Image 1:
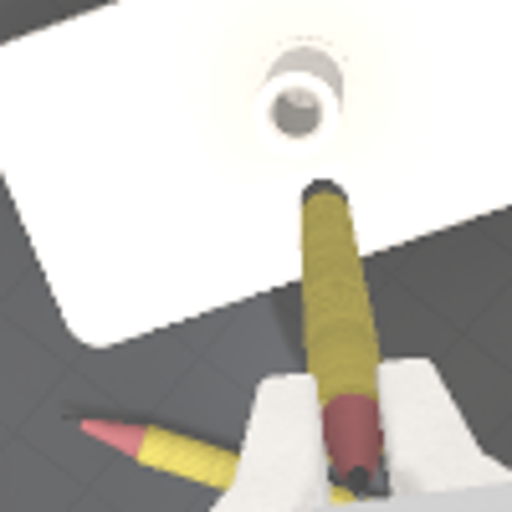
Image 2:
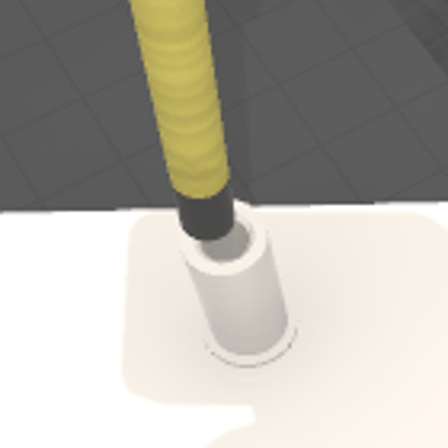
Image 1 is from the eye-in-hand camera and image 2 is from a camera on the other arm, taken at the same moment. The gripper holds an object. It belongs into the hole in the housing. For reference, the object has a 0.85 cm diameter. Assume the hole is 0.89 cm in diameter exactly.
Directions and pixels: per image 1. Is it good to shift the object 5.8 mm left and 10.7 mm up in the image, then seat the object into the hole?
Not yet. Tilt the object's back end 4 deg left, pivoting on its leading end. Then make that move, and slide it straight in.
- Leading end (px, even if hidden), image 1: (323, 201)
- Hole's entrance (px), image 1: (296, 114)
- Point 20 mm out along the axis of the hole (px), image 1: (290, 135)
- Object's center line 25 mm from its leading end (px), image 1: (327, 234)
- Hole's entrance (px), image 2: (223, 236)
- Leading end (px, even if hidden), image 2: (208, 221)
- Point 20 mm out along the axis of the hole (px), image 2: (204, 174)
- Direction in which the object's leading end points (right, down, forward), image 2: [-0.10, 0.40, 0.91]
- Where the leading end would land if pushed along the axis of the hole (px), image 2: (231, 295)
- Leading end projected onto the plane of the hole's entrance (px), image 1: (328, 171)
